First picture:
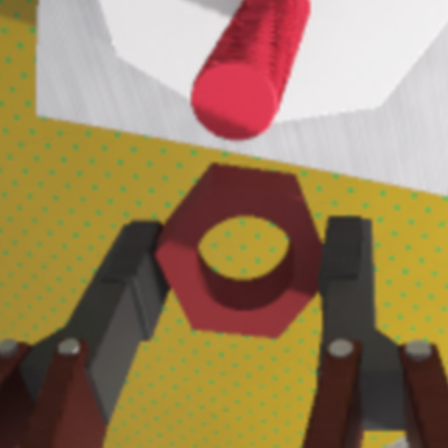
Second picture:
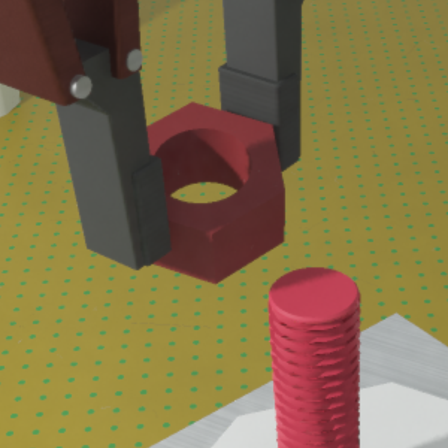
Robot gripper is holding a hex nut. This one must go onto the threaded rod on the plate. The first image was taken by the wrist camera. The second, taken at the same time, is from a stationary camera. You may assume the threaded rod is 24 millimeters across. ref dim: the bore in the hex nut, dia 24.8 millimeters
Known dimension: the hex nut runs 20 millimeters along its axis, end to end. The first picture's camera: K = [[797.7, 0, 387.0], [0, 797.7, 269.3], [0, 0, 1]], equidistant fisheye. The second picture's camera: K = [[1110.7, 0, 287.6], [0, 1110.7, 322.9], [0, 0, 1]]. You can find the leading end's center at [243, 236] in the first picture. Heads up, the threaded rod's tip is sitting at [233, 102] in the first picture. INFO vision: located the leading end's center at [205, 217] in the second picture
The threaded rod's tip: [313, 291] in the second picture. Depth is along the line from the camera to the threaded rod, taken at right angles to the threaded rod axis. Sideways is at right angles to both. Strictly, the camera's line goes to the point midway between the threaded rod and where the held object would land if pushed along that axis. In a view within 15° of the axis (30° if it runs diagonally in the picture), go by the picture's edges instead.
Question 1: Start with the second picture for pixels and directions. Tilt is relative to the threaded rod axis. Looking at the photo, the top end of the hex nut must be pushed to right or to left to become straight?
left
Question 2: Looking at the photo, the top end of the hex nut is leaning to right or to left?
right
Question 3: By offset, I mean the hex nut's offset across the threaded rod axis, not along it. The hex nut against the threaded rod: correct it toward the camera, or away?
toward the camera
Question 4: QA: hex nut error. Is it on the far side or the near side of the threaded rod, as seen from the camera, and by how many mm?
Far side, 22.2 mm
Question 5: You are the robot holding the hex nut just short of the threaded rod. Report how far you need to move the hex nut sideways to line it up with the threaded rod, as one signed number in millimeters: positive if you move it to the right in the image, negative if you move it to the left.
+26.5 mm
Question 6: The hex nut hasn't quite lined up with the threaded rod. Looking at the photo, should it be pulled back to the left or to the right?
It should be pulled back to the right.
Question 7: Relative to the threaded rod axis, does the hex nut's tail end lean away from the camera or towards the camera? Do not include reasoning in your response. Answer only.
Towards
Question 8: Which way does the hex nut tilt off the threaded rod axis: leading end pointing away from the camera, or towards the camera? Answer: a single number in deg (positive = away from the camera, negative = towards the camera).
18
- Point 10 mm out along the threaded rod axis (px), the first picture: [225, 119]
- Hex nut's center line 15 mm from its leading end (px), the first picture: [244, 256]
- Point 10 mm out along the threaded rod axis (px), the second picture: [312, 258]
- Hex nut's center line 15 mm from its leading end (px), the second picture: [202, 179]
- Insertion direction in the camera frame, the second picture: [0.04, 0.79, 0.61]
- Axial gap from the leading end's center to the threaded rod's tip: 0.0100 m
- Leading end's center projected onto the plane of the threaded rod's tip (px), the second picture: [208, 249]
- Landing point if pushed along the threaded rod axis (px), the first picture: [249, 216]
